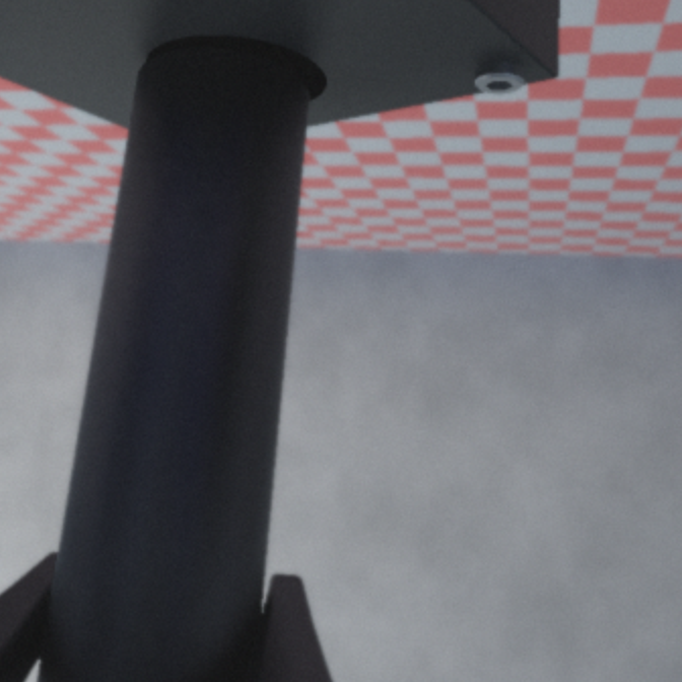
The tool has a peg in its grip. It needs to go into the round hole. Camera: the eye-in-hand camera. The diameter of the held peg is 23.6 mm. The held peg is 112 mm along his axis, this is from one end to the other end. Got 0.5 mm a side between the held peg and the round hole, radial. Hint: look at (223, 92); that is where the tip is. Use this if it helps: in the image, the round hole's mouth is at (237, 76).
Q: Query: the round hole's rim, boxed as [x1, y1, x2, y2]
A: [146, 35, 327, 109]

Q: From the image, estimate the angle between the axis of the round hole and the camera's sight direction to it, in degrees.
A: 67.2

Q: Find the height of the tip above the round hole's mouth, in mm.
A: 2.0

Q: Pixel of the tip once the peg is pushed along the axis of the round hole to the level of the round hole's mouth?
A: (225, 79)

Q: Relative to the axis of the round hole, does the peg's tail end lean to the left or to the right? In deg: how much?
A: 1.0 degrees left

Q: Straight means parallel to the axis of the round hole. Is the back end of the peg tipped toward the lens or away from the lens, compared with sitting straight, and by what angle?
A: Toward the lens, 5.6°

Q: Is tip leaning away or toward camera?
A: away

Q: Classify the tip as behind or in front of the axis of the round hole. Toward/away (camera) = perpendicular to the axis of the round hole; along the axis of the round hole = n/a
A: behind
